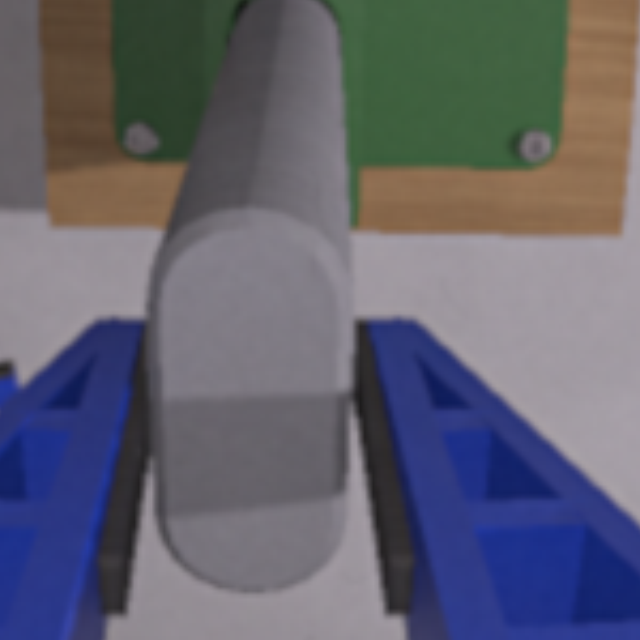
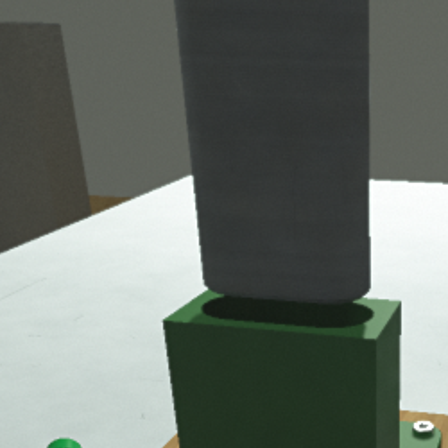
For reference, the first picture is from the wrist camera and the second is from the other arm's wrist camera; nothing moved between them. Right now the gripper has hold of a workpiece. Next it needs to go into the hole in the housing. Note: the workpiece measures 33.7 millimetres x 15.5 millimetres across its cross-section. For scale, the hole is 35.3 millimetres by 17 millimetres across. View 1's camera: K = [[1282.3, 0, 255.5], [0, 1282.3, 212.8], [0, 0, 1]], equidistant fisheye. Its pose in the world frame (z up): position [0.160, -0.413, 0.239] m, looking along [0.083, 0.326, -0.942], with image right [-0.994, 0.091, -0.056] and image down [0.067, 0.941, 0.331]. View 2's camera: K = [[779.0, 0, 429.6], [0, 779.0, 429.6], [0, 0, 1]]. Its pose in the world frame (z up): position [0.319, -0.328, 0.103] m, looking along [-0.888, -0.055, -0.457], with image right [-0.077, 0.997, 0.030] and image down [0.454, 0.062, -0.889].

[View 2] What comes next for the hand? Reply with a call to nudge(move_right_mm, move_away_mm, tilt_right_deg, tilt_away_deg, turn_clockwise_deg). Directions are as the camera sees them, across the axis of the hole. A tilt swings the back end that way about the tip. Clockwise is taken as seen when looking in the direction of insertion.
nudge(-0.1, -0.4, 0, 0, 0)
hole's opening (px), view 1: (283, 95)
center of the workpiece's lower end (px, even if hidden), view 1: (285, 102)
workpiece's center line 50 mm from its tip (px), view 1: (273, 214)
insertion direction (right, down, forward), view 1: [0.06, -0.33, 0.94]
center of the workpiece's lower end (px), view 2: (287, 290)
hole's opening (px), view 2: (287, 310)
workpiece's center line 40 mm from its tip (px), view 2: (275, 69)
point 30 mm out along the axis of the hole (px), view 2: (278, 153)
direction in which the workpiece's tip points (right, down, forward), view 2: [-0.03, 0.89, 0.45]
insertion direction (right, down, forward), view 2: [-0.03, 0.89, 0.46]
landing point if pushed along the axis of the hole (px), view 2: (288, 309)
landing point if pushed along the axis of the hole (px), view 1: (286, 95)
